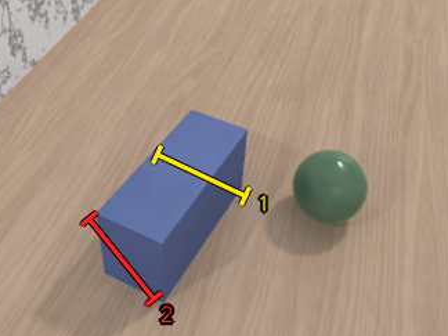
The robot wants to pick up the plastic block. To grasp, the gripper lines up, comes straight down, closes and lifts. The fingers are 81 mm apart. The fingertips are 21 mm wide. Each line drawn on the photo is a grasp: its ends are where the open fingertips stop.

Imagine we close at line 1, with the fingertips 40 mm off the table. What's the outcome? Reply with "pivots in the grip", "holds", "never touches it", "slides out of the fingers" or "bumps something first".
holds
